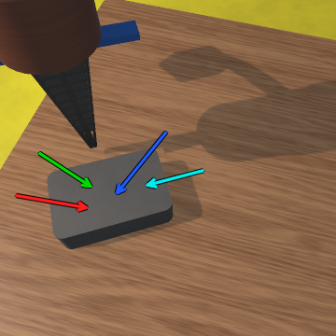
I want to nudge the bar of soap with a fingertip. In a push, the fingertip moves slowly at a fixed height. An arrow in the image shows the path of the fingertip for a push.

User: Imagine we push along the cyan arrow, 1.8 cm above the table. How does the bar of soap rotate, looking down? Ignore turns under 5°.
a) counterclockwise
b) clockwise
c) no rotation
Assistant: c
